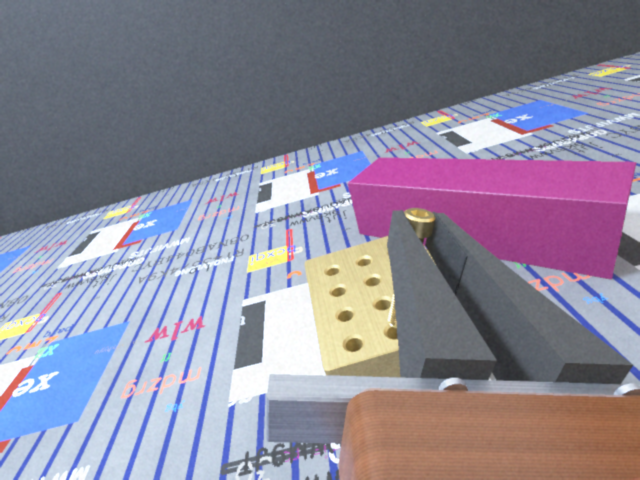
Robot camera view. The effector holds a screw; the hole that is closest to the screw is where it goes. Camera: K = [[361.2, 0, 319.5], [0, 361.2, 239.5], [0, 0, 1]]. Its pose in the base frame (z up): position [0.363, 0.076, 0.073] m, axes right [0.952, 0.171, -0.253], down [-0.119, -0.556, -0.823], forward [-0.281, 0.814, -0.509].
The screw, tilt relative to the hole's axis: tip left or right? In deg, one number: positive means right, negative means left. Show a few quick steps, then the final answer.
Tip at (396, 322)
50 mm back along its center line: (416, 227)
If it were straight, that would be at (377, 234)
The difference has a component of 40.2 px right
At about 2.55 px/mm, that's 40.2 / 2.55 = 15.8 mm
Its top leans asin(15.8 / 50) = 18° that way, so its tip points left
Final answer: -18
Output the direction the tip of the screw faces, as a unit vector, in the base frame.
[-0.30, -0.12, -0.95]
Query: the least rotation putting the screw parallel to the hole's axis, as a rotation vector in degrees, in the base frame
[7, -18, 0]
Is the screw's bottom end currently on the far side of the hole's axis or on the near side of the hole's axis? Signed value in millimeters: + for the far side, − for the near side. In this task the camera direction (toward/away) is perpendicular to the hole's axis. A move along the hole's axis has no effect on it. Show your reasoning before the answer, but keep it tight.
Tip at (396, 322), hole at (394, 330)
Gap along the axis ≈ 11.6 mm
Pushed straight in, it lands at (399, 339)
Its miss has a component of 9.4 px to the near side
Scale that way ≈ 1.56 px/mm
Offset = 9.4 / 1.56 = 6.0 mm
Final answer: -6.0
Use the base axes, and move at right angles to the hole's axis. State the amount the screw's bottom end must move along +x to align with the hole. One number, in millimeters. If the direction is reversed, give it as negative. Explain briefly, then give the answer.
Move right ≈ -1.4 mm, along [0.99, 0.15, 0.00]
Move to the far side ≈ 6.0 mm, along [-0.15, 0.99, 0.00]
x: -1.4 × 0.99 + 6.0 × -0.15 = -2.3 mm
Final answer: -2.3
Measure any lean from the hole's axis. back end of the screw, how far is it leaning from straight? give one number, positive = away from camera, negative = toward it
+4°
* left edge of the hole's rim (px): (386, 332)
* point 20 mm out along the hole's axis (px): (388, 301)
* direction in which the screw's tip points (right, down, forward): [-0.07, 0.88, 0.47]
